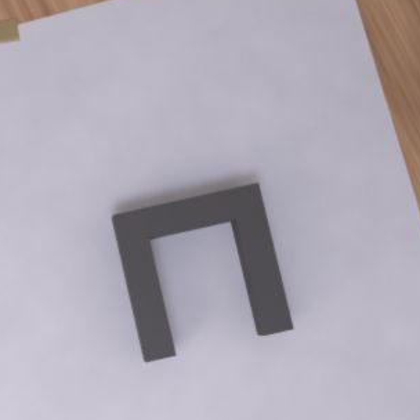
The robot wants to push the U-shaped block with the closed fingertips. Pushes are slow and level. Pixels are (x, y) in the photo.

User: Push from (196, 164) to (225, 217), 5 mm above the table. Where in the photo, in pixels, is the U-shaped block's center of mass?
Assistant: (197, 259)

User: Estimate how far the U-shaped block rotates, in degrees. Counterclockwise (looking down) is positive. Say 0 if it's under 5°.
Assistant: -15
